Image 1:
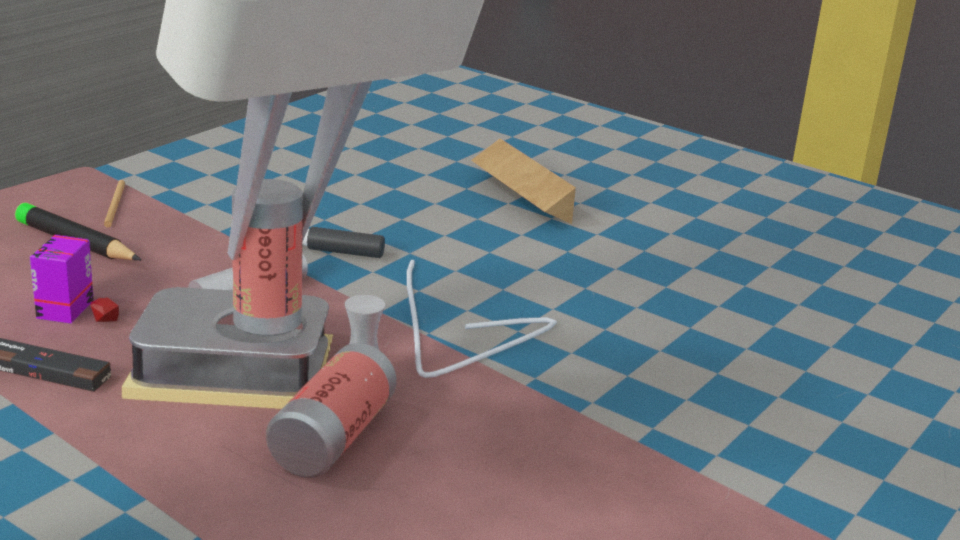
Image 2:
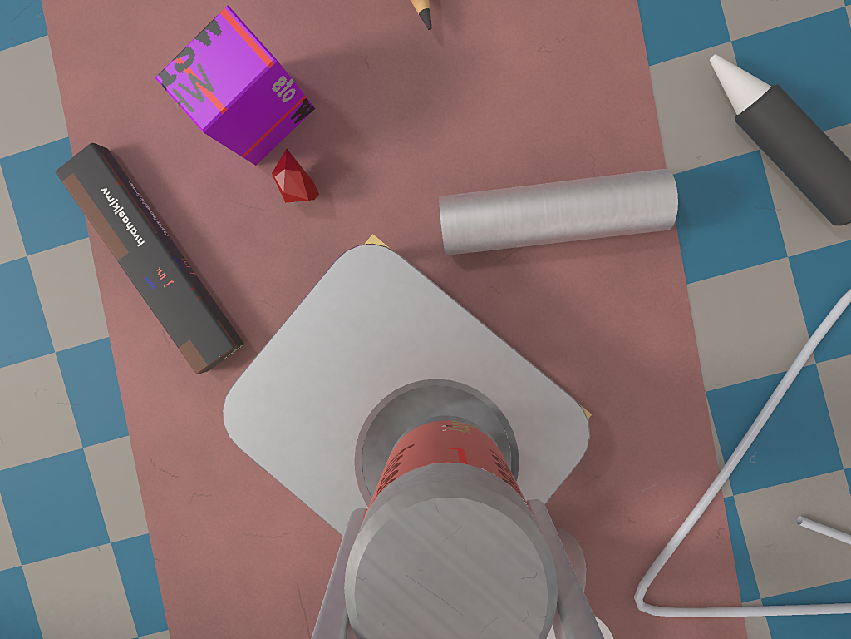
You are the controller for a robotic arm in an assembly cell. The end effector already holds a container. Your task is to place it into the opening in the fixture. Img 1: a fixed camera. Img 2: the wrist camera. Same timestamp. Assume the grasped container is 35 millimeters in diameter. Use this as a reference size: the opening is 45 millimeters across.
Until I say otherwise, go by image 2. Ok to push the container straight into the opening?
Yes. It's lined up and straight, so push it straight in.
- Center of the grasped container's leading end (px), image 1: x=267, y=323
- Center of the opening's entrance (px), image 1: x=259, y=322
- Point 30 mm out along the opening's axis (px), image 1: x=259, y=269
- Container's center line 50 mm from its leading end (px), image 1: x=267, y=233
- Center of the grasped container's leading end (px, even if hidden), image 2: x=446, y=473
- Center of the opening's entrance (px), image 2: x=436, y=461
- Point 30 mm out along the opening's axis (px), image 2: x=436, y=491
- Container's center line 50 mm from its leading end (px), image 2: x=448, y=537
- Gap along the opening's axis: 0.3 mm
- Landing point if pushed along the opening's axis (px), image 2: x=446, y=473
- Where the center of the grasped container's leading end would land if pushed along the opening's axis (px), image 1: x=267, y=324
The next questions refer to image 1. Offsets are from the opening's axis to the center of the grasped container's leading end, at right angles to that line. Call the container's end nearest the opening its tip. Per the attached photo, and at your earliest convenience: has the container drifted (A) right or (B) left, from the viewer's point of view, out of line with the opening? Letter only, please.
A
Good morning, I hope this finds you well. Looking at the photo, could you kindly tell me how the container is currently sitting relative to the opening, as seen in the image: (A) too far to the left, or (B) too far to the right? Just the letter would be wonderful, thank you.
B
